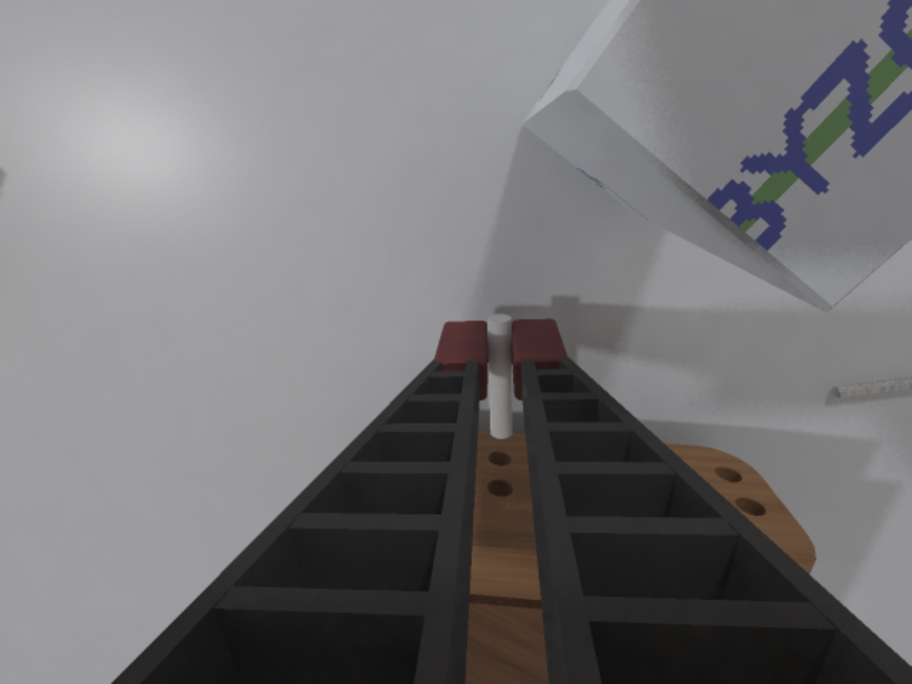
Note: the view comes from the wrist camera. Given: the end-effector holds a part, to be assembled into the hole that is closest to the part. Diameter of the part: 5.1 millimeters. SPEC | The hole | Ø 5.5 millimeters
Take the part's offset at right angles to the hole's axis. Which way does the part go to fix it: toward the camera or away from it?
Toward the camera, 3.4 mm.
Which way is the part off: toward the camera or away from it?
Away from the camera, 3.4 mm.
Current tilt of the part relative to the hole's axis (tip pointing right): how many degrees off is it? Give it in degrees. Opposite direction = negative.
5
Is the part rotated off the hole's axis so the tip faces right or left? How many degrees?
5 degrees right
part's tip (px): [501, 432]
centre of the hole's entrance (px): [500, 458]
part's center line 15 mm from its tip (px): [500, 374]
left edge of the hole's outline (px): [488, 457]
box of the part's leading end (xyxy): [490, 426, 512, 438]
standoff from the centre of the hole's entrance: 4.8 mm
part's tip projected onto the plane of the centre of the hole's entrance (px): [500, 449]
